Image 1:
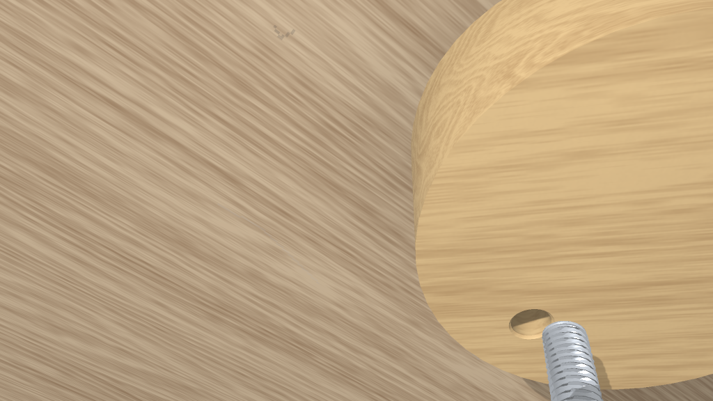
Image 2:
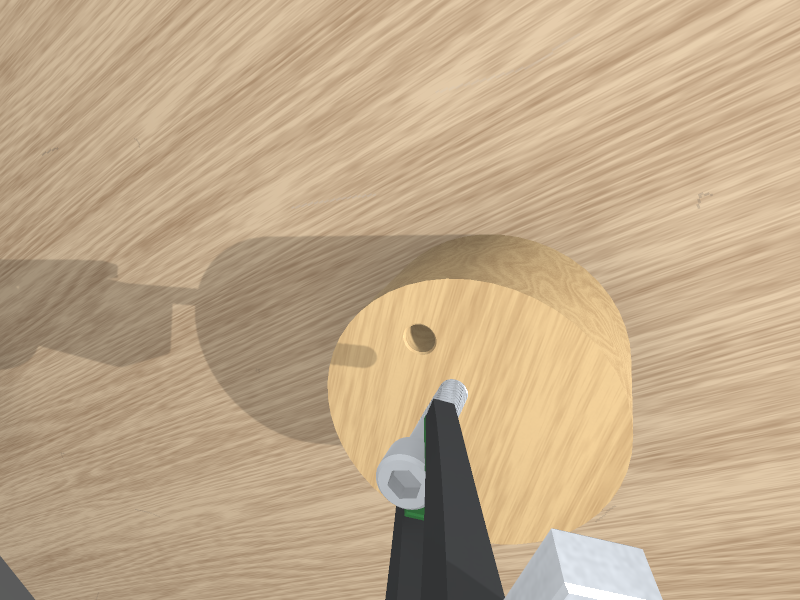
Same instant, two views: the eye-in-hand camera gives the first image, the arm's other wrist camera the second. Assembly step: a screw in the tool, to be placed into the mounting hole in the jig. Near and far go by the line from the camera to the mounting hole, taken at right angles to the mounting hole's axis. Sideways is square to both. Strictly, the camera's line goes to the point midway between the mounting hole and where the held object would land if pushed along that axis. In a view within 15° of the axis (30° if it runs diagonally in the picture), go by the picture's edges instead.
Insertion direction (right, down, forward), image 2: [0.34, -0.38, 0.86]
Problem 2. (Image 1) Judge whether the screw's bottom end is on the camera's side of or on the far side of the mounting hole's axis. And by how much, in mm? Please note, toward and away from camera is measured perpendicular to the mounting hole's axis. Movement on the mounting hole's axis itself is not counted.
Camera's side, 14.6 mm
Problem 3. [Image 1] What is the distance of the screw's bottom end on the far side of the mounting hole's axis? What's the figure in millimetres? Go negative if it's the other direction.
-14.6
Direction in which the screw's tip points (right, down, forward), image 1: [0.19, -0.57, 0.80]
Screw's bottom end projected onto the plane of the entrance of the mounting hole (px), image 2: (468, 363)
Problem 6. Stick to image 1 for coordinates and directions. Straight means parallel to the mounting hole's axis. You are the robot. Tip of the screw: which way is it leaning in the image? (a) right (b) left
a
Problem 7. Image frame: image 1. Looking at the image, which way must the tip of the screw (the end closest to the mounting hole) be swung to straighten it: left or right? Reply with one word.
left
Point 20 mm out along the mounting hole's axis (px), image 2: (395, 373)
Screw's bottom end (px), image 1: (563, 334)
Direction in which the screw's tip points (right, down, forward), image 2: [0.31, -0.28, 0.91]
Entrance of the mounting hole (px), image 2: (419, 339)
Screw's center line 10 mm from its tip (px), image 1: (572, 380)
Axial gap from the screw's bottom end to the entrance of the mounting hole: 15.9 mm
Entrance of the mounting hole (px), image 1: (531, 324)
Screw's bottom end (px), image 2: (453, 392)
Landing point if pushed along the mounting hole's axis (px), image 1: (543, 274)
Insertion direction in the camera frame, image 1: [0.07, -0.57, 0.82]
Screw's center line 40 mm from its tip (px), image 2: (407, 478)
